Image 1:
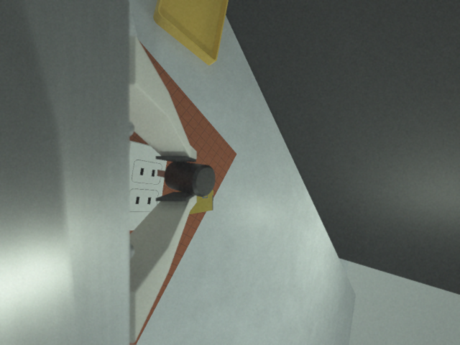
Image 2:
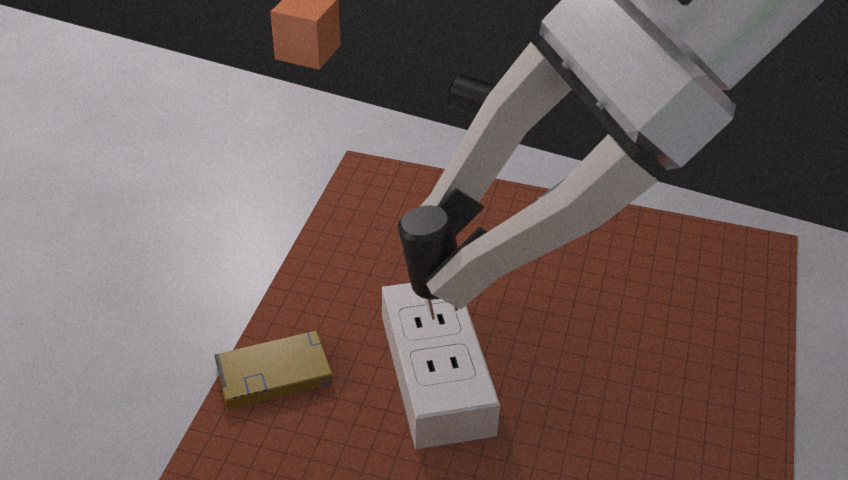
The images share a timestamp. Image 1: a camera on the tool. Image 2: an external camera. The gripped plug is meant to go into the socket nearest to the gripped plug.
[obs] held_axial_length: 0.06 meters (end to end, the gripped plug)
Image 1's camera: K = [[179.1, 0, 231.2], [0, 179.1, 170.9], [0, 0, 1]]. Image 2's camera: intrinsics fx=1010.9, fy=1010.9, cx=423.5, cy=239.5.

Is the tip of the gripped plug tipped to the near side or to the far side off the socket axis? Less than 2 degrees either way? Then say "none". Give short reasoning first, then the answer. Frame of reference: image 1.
Tip at (163, 172)
50 mm back along its center line: (198, 179)
If it were straight, that would be at (190, 172)
The difference has a component of 8.0 px to the far side
At about 1.04 px/mm, that's 8.0 / 1.04 = 7.7 mm
Its rear end leans asin(7.7 / 50) = 9° that way, so its tip points to the near side
Final answer: near side

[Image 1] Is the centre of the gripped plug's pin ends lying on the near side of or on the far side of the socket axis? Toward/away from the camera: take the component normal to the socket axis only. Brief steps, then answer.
Image 1: tip at (163, 172), socket at (147, 172)
Image 2: tip at (443, 311), socket at (442, 364)
Let g be the gap along the axis, d the offset away from image 1's camera, and s the offset downward in image 1
s ≈ 0.1 mm
In image 1 it looks 14.4 mm out along the axis: 0.34 g + 0.94 d = 14.4
In image 2 it looks 26.2 mm out along the axis: 0.66 g - 0.29 d + 0.7 s = 26.2
Solving: g = 40.0 mm, d = 0.9 mm
Final answer: far side

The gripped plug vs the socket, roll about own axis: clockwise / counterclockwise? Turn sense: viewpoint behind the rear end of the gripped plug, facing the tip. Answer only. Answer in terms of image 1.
counterclockwise

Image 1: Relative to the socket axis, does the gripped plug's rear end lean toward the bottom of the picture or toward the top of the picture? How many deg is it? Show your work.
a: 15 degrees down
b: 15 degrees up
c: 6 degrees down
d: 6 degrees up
Tip at (163, 172)
50 mm back along its center line: (198, 179)
If it were straight, that would be at (190, 172)
The difference has a component of 6.8 px toward the bottom of the picture
At about 1.22 px/mm, that's 6.8 / 1.22 = 5.6 mm
Its rear end leans asin(5.6 / 50) = 6° that way, so its tip points toward the top of the picture
Final answer: c
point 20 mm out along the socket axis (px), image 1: (154, 172)
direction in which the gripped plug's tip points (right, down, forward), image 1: [-0.80, -0.11, 0.59]
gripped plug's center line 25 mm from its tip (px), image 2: (435, 274)
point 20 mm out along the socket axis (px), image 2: (443, 338)
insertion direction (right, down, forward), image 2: [-0.02, 0.74, 0.67]
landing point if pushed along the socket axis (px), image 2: (441, 364)
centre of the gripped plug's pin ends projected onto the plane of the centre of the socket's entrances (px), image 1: (148, 172)

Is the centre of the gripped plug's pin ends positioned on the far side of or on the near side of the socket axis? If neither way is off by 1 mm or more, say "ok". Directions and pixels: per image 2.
ok
